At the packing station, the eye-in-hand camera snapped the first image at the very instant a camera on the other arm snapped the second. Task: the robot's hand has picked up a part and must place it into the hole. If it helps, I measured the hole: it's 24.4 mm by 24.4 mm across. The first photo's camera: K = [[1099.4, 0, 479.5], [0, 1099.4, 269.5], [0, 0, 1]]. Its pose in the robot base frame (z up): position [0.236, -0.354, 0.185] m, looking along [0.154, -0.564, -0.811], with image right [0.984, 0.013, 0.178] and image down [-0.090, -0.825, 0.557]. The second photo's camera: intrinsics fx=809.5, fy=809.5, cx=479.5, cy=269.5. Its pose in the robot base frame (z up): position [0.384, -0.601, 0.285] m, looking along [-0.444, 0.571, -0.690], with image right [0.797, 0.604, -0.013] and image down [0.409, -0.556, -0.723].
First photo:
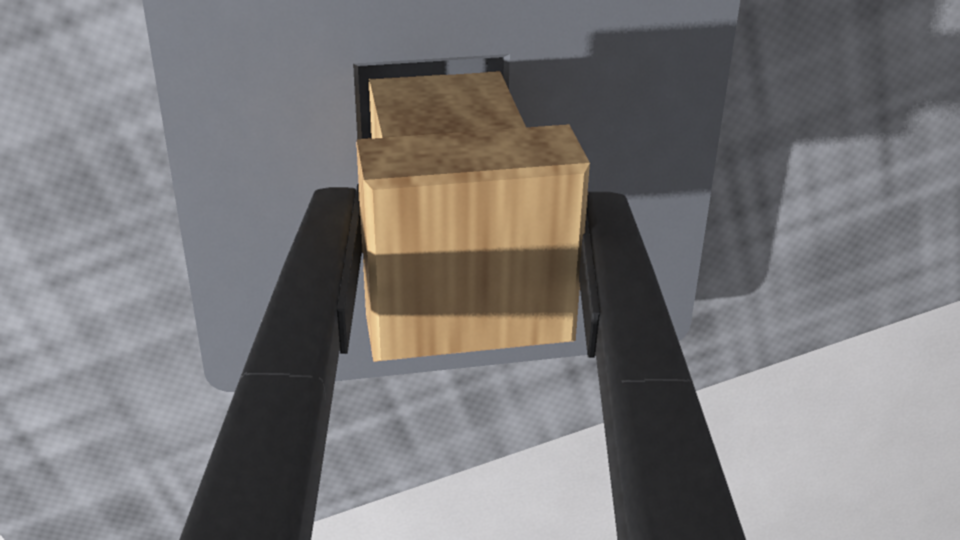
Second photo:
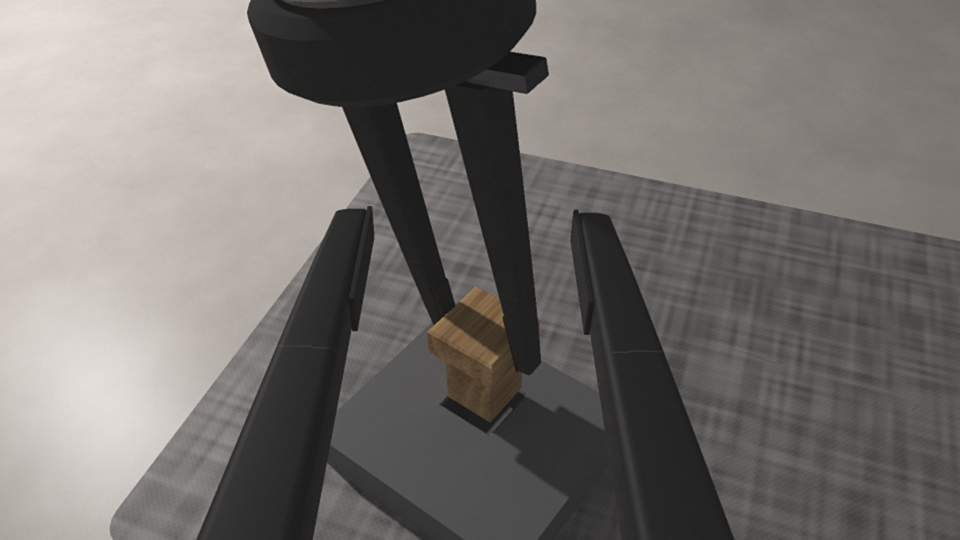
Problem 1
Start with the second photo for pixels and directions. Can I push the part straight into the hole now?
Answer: Yes. It's lined up and straight, so push it straight in.
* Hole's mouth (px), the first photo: [433, 129]
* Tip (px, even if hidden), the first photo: [434, 131]
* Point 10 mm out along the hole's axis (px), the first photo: [441, 157]
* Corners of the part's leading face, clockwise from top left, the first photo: [376, 82], [491, 75], [489, 176], [380, 184]
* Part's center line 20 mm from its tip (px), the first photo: [453, 190]
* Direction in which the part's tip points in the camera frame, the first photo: [-0.18, -0.56, 0.81]
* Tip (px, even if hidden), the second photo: [484, 393]
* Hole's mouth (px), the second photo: [483, 399]
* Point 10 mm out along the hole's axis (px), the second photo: [483, 384]
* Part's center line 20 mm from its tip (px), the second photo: [484, 362]
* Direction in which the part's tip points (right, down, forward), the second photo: [0.01, 0.72, 0.69]
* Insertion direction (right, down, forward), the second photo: [0.01, 0.72, 0.69]
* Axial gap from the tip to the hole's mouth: 2.6 mm
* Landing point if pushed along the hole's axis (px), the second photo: [484, 397]
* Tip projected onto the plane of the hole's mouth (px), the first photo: [432, 124]

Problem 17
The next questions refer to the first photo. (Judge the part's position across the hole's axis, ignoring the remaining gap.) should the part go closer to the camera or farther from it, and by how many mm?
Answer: farther from the camera, 1.0 mm

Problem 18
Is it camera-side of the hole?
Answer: Yes.
